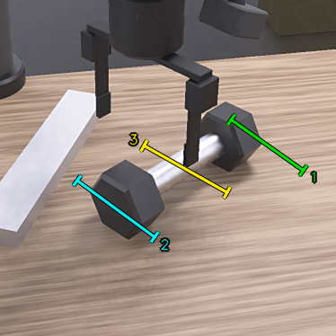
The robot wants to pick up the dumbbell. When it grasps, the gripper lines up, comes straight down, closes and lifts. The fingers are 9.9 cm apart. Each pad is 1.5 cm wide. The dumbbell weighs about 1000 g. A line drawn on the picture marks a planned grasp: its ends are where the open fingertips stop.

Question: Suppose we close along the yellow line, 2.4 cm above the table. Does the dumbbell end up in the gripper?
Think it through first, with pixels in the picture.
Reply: Open fingertips: (144, 145) and (227, 192)
Way in: clear.
The fingers overlap it by 1.5 cm from their tips.
Width at the pads: 2.3 cm
Once gripped, the pads press on it head-on.
Weight: about 1000 g
Center of mass: (180, 166), 0.3 cm horizontally from the middle of where it's gripped
The pads can hold that.
Answer: Yes
